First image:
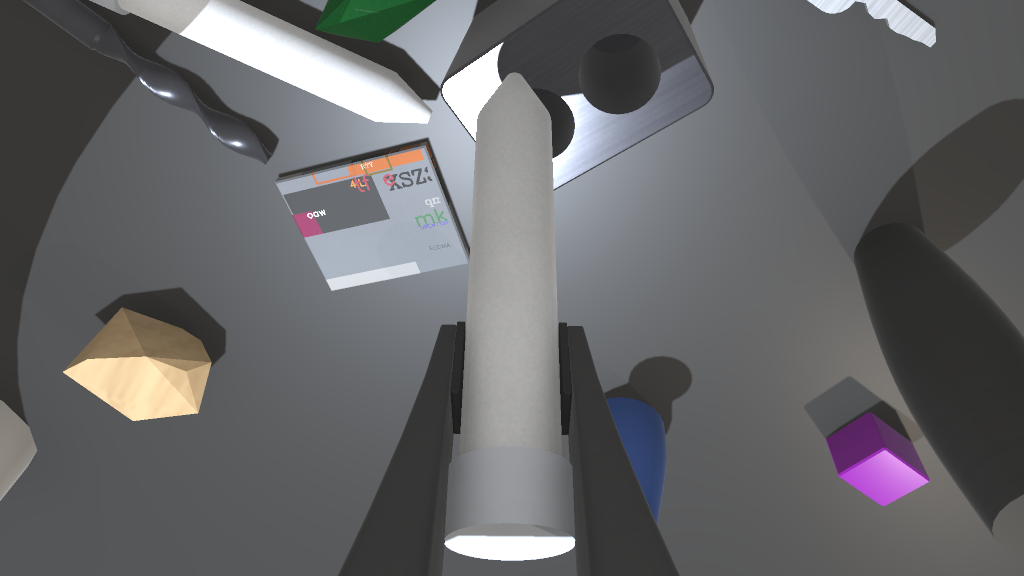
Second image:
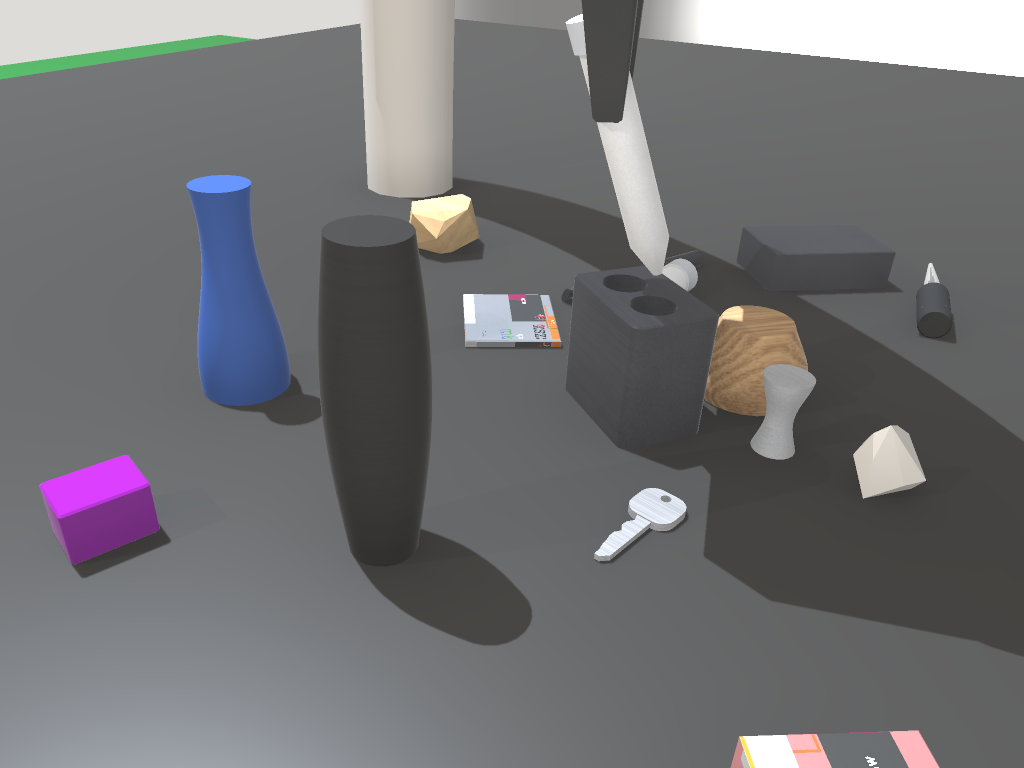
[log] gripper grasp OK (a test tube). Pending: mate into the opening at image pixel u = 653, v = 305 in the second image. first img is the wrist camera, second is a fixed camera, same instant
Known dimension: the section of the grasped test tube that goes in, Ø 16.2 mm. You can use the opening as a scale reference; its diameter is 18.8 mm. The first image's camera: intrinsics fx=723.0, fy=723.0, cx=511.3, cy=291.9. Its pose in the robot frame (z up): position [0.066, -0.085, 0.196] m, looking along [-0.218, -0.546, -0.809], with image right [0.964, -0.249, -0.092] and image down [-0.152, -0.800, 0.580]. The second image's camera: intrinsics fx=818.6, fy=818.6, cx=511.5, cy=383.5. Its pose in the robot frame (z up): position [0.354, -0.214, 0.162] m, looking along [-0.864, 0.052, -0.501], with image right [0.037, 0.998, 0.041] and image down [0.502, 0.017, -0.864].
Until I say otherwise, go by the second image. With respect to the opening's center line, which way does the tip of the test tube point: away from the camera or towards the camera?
Away

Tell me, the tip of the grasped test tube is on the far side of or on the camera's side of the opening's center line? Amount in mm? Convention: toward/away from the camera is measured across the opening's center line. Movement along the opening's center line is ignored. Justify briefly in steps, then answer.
The second image: tip at [657, 273], opening at [653, 305]
The first image: tip at [514, 79], opening at [619, 75]
Let g be the gap along the axis, d the offset away from the second image's camera, and s the offset to the right in the second image
s ≈ -0.1 mm
In the second image it looks 13.4 mm out along the axis: 0.92 g + 0.4 d = 13.4
In the first image it looks -23.7 mm across the axis (right is positive): -0.99 d + 0.16 s = -23.7
Solving: g = 4.2 mm, d = 23.9 mm
Answer: Far side, 23.9 mm

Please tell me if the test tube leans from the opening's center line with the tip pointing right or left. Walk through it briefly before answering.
Tip at [657, 273]
50 mm back along its center line: [628, 158]
If it were straight, that would be at [674, 152]
The difference has a component of 44.4 px left
At about 2.61 px/mm, that's 44.4 / 2.61 = 17.0 mm
Its rear end leans asin(17.0 / 50) = 20° that way, so its tip points right
Answer: Right
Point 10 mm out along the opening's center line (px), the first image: [620, 90]
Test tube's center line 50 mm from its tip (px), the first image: [512, 252]
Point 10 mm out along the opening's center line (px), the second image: [656, 281]
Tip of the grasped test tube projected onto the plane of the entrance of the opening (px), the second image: [656, 282]
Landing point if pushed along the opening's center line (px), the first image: [516, 73]

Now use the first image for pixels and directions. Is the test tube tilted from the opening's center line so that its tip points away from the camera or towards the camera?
Towards
